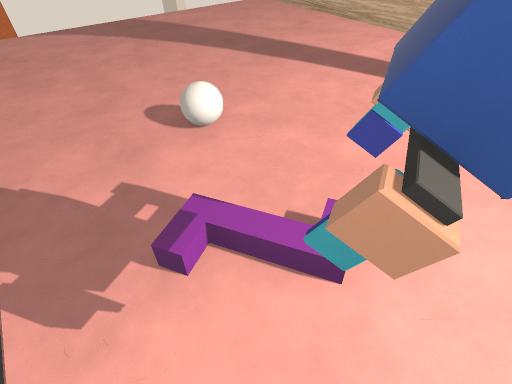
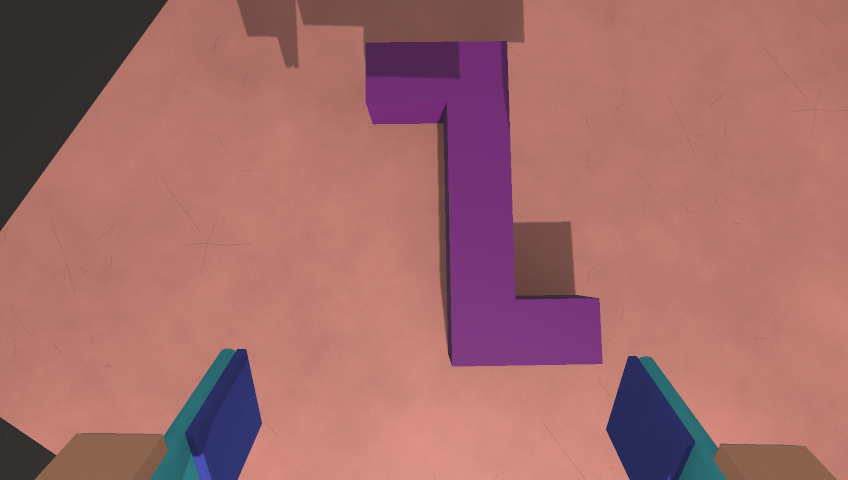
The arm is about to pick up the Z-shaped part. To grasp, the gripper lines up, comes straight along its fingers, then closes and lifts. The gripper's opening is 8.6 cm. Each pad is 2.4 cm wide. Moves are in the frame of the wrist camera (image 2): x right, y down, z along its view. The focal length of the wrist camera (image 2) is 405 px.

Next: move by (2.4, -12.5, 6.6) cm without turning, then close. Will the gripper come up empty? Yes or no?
Yes
